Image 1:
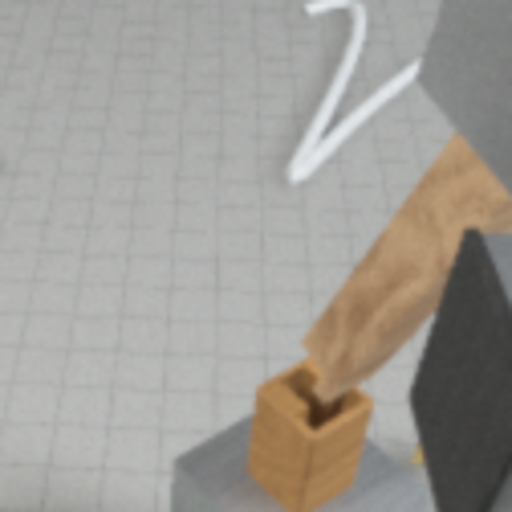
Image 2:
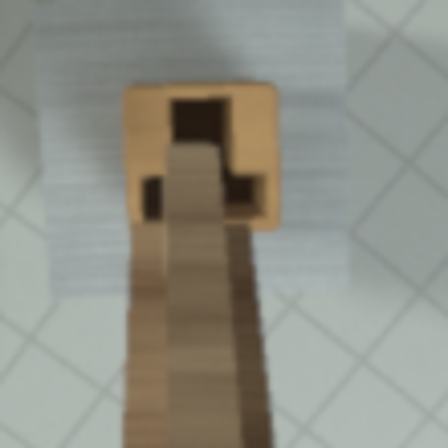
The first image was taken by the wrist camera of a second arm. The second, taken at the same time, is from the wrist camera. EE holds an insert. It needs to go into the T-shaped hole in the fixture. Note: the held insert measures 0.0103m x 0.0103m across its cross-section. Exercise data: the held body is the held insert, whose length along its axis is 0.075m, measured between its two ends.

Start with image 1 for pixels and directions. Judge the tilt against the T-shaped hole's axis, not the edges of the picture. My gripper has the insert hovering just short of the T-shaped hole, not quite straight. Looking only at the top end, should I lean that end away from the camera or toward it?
Away from the camera.
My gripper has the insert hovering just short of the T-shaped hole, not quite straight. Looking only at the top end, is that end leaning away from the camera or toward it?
Toward the camera.
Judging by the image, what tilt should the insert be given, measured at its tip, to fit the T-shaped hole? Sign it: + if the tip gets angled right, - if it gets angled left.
15.2°
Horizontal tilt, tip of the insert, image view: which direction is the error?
Left
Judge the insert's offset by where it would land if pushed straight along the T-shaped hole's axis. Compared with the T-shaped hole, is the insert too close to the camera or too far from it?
Too close
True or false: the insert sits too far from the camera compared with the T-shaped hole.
False
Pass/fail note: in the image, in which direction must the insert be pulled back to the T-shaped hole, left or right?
Left
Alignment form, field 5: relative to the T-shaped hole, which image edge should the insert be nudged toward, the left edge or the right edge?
Left edge
